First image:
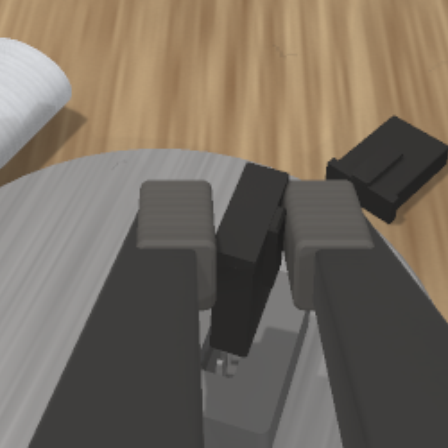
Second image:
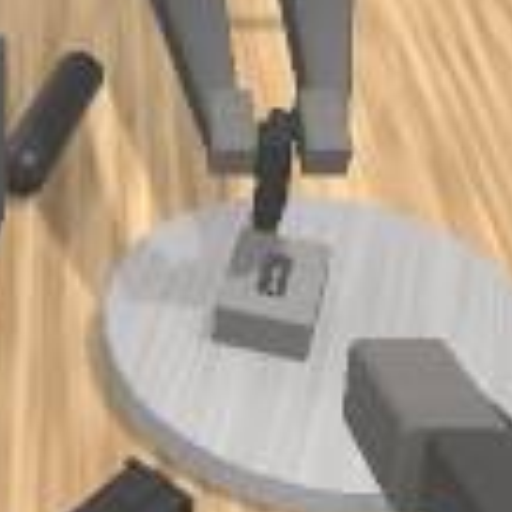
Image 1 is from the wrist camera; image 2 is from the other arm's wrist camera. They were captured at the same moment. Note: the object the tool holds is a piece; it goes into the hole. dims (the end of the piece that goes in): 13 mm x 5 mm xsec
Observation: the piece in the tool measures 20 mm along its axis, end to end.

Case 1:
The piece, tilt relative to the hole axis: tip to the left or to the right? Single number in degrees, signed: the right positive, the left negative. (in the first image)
-1

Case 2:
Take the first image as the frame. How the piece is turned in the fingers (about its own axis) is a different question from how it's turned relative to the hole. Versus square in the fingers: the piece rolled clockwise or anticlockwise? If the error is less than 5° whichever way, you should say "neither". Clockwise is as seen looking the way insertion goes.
clockwise

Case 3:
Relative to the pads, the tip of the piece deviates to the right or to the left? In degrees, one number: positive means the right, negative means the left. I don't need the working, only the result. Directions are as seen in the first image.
0

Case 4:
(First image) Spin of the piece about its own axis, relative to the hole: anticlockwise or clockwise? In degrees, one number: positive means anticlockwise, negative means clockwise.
-1

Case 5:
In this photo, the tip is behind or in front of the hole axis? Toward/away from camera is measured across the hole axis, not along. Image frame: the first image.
in front

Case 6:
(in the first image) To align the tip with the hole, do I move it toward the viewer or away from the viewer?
away
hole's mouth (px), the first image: [227, 333]
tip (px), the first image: [242, 312]
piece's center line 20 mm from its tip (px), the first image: [250, 210]
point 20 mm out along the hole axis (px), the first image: [232, 236]
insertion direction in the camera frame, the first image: [0.00, 0.81, 0.59]
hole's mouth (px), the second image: [274, 274]
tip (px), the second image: [269, 215]
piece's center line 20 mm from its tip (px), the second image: [278, 128]
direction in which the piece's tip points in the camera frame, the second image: [0.03, 0.87, 0.49]
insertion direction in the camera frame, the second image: [0.02, 0.85, 0.53]
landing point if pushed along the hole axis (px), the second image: [263, 258]
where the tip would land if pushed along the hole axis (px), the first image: [239, 364]
